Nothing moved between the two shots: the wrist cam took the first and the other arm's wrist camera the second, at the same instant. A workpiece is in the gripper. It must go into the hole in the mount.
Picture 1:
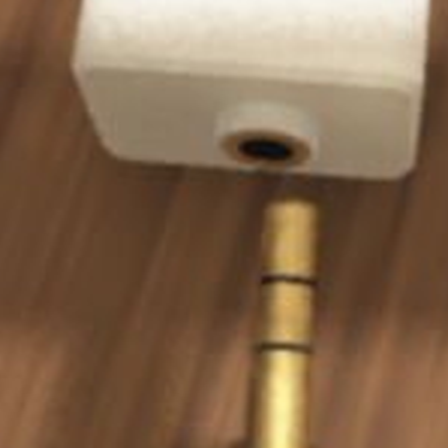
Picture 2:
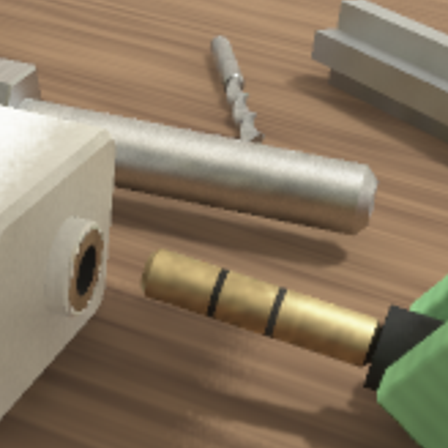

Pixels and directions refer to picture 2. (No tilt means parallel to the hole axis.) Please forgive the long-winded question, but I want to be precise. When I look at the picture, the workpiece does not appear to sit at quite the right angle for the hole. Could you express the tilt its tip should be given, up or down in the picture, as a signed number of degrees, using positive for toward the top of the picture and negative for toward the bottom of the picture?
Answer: -4.7°

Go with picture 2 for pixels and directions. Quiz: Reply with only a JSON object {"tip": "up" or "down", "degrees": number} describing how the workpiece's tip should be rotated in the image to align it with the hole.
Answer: {"tip": "down", "degrees": 4.7}

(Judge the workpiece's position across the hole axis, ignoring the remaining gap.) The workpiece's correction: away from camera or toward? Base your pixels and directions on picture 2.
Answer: Toward the camera.

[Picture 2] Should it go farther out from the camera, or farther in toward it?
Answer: Farther in toward the camera, 3.2 mm.

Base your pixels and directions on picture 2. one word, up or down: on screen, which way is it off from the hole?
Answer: up

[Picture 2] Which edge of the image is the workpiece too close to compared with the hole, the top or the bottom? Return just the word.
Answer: top

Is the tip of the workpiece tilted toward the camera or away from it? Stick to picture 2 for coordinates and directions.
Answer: toward
